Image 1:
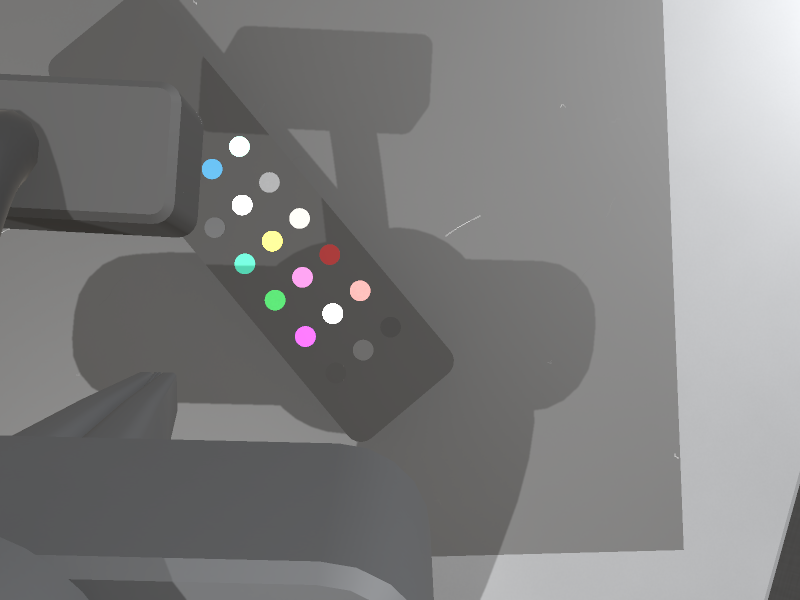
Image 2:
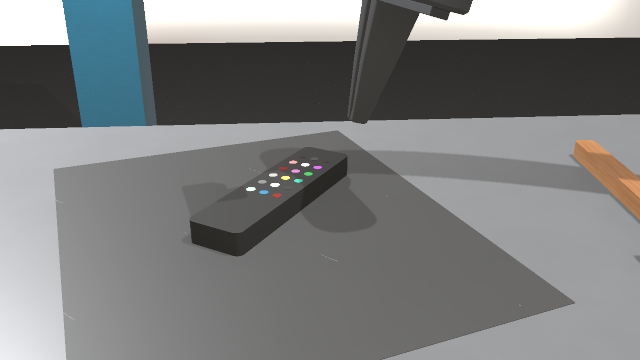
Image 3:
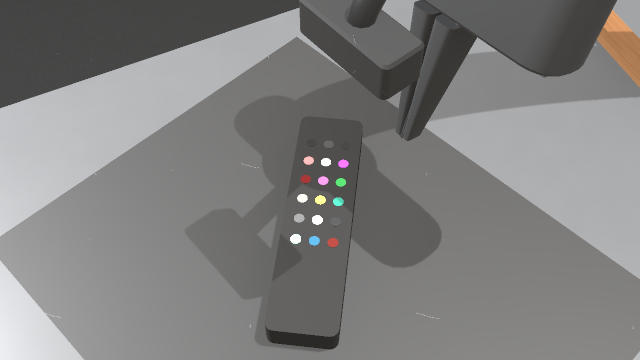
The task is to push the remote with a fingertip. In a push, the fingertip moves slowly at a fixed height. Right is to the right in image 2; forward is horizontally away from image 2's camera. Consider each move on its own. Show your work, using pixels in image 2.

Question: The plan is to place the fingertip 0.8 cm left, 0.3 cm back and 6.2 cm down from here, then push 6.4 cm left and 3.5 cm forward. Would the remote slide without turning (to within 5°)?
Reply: Center of mass: (278, 193)
Path: (343, 196) to (267, 178)
Looking along the push, its line passes 2.6 cm right of the center of mass.
Pushing on the right turns it counterclockwise.
Answer: No.

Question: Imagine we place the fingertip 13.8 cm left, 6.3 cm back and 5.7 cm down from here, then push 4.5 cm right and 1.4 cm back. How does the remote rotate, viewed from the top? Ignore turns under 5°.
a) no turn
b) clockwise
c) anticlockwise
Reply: Center of mass: (278, 193)
Path: (164, 225) to (224, 235)
Looking along the push, its line passes 8.0 cm right of the center of mass.
Pushing on the right turns it counterclockwise.
Answer: c

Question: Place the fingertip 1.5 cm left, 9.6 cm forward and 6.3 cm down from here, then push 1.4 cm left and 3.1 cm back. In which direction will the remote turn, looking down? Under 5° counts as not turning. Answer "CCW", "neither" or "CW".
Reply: Center of mass: (278, 193)
Path: (332, 153) to (317, 165)
The line of the push goes through the center of mass.
That leaves almost no lever to turn it.
Answer: neither

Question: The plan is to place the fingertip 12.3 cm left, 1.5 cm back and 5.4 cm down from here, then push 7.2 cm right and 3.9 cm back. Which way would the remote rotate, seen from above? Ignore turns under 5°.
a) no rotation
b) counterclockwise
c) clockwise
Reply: Center of mass: (278, 193)
Path: (197, 193) to (287, 216)
Looking along the push, its line passes 4.0 cm right of the center of mass.
Pushing on the right turns it counterclockwise.
Answer: b

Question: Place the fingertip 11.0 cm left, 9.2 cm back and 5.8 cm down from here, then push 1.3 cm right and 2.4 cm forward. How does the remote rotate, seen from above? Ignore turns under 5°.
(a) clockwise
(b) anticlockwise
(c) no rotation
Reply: Center of mass: (278, 193)
Path: (196, 246) to (221, 229)
The line of the push goes through the center of mass.
That leaves almost no lever to turn it.
Answer: c

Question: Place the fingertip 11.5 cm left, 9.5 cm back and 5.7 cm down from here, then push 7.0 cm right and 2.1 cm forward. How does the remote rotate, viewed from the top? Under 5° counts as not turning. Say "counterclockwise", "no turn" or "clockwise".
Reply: Center of mass: (278, 193)
Path: (187, 247) to (294, 233)
Looking along the push, its line passes 7.2 cm right of the center of mass.
Pushing on the right turns it counterclockwise.
Answer: counterclockwise
